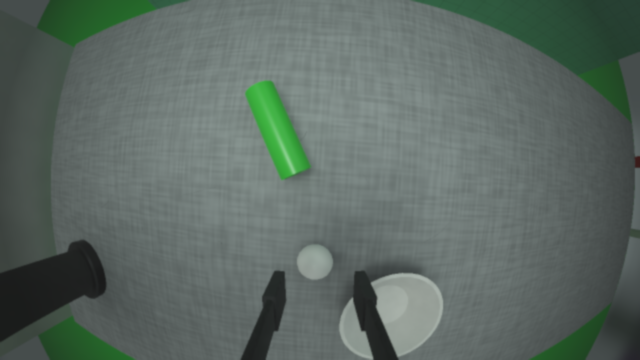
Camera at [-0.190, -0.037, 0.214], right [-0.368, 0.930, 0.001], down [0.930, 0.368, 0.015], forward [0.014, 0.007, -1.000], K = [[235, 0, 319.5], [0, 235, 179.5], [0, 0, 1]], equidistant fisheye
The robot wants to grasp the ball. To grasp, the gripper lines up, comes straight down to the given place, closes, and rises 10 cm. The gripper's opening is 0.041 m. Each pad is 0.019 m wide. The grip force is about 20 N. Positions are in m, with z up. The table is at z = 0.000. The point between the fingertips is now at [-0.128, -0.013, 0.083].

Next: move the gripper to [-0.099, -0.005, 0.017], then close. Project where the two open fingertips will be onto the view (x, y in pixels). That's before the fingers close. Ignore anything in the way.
[293, 283] and [339, 283]

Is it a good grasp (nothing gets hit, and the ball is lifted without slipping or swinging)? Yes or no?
No
